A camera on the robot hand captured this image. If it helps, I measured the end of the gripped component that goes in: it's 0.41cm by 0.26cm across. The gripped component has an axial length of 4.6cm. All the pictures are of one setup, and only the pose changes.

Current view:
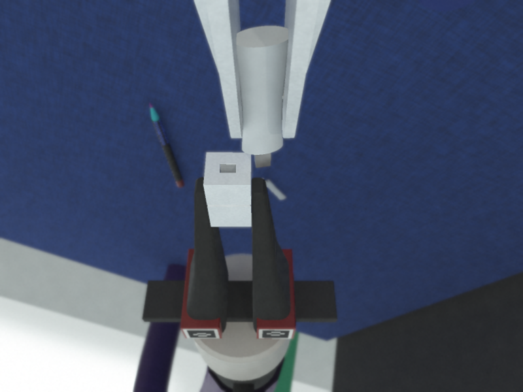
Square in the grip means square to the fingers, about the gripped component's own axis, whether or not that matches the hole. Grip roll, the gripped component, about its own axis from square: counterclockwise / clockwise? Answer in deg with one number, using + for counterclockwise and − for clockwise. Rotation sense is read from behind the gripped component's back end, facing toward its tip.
9
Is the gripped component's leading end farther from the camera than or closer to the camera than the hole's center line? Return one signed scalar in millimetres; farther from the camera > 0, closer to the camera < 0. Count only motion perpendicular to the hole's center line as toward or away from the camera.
1
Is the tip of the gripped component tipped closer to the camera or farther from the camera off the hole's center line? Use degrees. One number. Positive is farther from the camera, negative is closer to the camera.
9
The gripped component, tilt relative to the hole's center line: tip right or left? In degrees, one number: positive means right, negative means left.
1
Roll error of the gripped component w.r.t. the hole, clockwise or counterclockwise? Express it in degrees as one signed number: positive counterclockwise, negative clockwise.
9
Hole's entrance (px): (227, 168)
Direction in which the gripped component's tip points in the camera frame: [0.00, 0.41, 0.91]

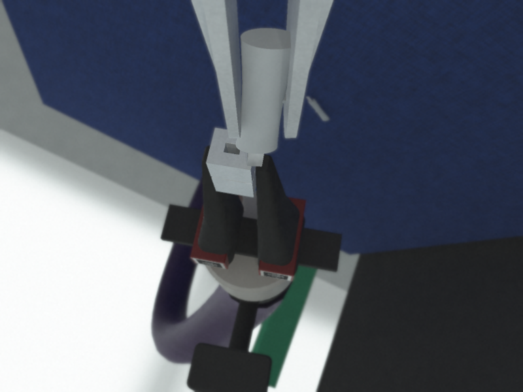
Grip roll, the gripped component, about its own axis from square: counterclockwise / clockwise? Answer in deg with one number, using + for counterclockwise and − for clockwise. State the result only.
0
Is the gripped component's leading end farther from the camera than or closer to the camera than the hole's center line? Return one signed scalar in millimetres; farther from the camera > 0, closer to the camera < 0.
-5
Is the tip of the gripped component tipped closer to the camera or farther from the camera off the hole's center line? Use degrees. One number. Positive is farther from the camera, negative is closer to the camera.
-3
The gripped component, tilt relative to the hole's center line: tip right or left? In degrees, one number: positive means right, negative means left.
-6
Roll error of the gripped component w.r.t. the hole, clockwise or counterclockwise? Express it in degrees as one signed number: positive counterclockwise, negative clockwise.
11
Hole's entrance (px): (232, 148)
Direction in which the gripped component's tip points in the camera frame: [-0.08, 0.40, 0.91]

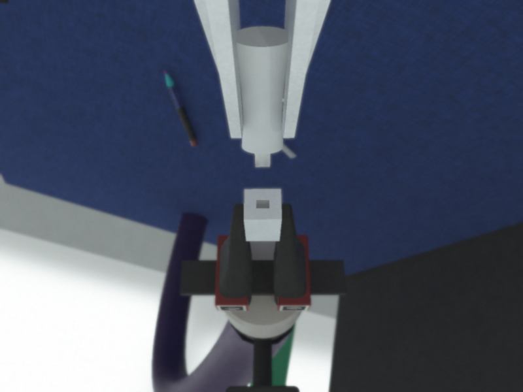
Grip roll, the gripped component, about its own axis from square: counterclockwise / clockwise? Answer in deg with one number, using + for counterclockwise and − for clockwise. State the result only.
0
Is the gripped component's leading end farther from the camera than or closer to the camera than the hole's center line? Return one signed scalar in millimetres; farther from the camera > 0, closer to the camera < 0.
0
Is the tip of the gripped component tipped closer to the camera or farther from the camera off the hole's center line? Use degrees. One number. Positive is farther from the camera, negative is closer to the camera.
0
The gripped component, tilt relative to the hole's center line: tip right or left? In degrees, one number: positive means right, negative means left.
0
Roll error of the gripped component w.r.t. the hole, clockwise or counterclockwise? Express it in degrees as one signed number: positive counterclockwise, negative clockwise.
0
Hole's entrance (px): (262, 203)
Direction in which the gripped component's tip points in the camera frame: [0.00, 0.41, 0.91]

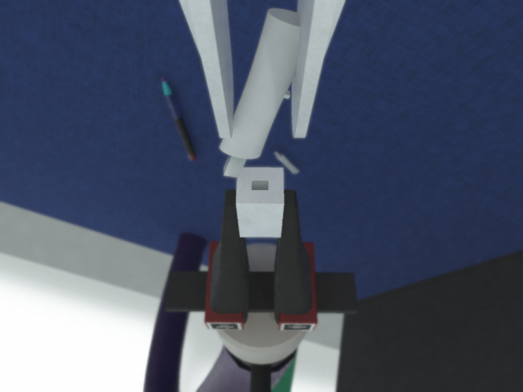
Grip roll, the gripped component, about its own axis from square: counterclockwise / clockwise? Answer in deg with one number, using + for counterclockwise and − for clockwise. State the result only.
3
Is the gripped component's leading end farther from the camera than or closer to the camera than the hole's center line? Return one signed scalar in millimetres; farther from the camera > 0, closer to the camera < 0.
3
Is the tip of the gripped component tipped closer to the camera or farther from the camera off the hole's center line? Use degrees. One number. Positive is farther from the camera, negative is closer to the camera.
-8
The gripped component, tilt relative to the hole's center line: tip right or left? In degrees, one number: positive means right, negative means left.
-19
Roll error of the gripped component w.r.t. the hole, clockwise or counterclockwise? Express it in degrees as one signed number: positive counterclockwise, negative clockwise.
2
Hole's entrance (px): (260, 185)
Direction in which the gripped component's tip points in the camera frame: [-0.31, 0.58, 0.75]

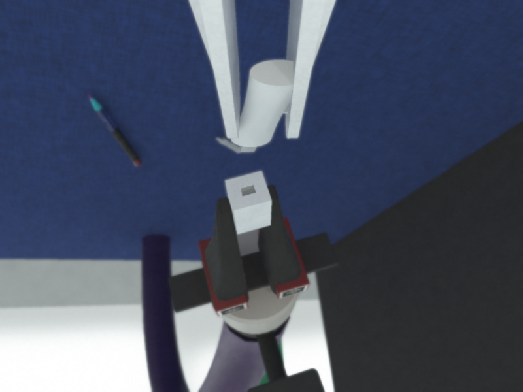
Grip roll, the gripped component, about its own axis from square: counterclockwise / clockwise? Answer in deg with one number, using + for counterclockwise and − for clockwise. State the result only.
4
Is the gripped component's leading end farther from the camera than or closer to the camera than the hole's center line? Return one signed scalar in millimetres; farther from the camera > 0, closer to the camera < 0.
3
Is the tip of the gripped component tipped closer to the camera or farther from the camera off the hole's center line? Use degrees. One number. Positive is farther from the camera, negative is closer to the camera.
15
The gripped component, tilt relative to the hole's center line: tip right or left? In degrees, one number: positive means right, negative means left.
-8
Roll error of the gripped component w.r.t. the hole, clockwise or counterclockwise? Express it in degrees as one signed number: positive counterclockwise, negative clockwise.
-11
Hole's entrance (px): (248, 190)
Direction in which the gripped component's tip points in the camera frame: [-0.16, 0.17, 0.97]

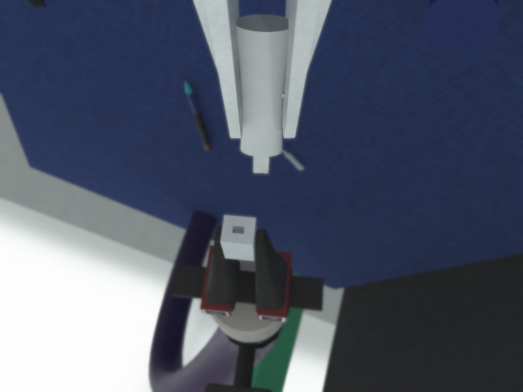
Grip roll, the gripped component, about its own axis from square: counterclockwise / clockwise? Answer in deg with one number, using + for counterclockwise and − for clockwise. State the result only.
-2
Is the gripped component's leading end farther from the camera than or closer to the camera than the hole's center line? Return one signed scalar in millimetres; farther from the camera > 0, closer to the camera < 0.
-3
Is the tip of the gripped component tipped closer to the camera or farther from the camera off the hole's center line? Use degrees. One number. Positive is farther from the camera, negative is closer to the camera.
-6
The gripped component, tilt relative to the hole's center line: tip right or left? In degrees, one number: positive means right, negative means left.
-2
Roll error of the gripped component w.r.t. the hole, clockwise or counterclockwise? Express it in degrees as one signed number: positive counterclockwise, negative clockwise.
4
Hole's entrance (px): (238, 229)
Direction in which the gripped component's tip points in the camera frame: [-0.01, 0.51, 0.86]

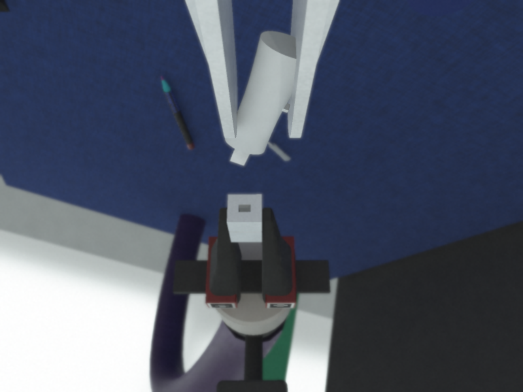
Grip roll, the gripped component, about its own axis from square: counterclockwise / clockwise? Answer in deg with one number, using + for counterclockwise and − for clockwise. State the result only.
-14
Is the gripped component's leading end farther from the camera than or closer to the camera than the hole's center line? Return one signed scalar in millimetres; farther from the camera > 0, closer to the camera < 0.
-3
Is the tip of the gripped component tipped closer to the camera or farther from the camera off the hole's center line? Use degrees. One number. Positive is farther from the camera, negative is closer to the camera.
4
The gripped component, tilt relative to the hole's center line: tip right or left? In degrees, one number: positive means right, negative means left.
-14
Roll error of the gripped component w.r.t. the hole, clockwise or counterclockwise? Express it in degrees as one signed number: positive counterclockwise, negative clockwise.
-13
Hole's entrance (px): (244, 208)
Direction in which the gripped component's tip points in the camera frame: [-0.25, 0.36, 0.90]

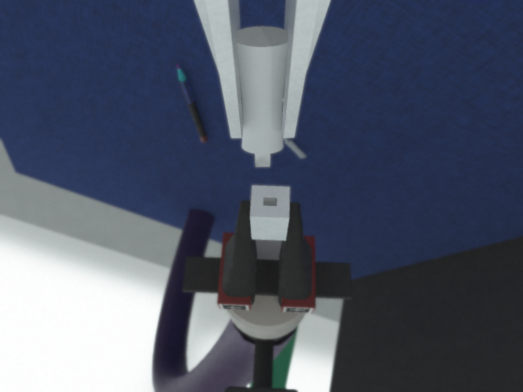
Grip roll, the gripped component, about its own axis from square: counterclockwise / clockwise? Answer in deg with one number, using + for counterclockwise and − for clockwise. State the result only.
0
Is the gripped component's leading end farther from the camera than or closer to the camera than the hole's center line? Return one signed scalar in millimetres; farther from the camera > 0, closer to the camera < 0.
1
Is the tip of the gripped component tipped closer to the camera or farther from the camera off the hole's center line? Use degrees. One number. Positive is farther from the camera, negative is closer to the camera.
0
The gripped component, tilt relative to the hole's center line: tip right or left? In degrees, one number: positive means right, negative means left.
0
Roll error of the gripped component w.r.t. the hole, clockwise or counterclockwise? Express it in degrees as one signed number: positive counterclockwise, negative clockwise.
3
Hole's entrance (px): (270, 201)
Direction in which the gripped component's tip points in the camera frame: [0.00, 0.41, 0.91]
